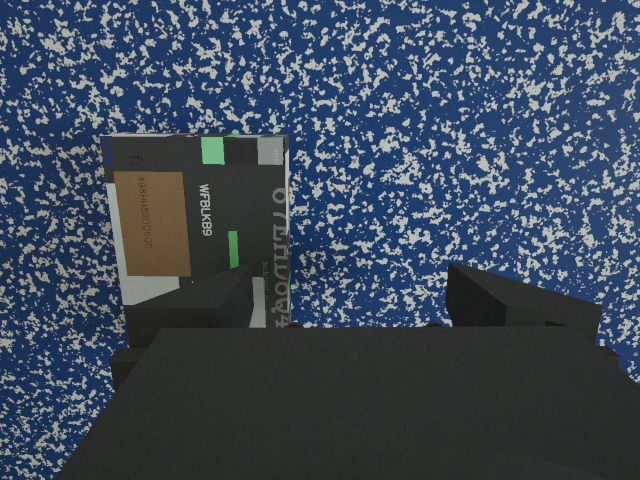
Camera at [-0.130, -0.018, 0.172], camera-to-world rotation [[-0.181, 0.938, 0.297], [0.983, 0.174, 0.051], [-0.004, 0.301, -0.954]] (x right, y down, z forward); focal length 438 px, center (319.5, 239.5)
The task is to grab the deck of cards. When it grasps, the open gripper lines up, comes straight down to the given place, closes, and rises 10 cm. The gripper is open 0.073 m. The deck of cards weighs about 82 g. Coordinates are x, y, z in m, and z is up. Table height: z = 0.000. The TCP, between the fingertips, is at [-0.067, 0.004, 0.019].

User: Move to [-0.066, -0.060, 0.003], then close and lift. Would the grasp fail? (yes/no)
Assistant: yes

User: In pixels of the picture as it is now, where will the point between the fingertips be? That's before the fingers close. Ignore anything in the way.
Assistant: [192, 244]

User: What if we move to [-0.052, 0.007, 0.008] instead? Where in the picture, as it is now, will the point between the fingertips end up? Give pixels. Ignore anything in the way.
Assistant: [347, 307]

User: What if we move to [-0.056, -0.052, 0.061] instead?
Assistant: [159, 346]

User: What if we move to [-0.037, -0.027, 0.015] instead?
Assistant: [259, 336]

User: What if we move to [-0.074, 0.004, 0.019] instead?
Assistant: [353, 268]
